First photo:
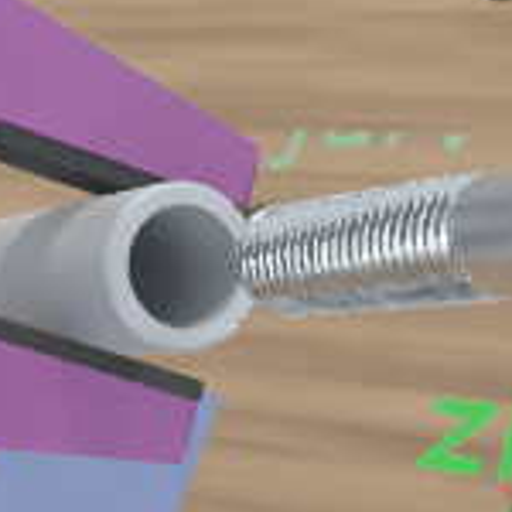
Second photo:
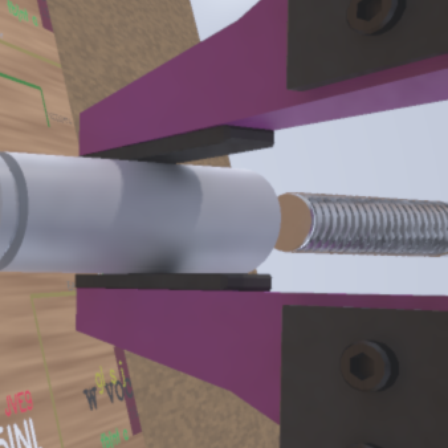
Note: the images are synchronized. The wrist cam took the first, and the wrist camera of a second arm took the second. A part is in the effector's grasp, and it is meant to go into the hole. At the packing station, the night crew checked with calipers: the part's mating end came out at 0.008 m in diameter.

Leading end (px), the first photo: (281,260)
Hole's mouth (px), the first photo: (185,266)
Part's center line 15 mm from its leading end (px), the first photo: (391,247)
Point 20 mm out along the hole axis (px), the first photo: (314,250)
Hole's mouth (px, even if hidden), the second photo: (237,222)
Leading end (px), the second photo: (286,222)
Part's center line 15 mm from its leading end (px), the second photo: (369,226)
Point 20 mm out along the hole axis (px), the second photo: (356,227)
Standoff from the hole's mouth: 10.7 mm
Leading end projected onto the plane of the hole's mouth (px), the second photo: (221,219)
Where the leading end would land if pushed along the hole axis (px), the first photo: (214,268)
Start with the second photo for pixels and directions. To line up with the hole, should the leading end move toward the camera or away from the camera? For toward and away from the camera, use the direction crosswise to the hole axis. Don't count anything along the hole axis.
Toward
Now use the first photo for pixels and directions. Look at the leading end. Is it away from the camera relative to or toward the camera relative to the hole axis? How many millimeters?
2.5 mm away
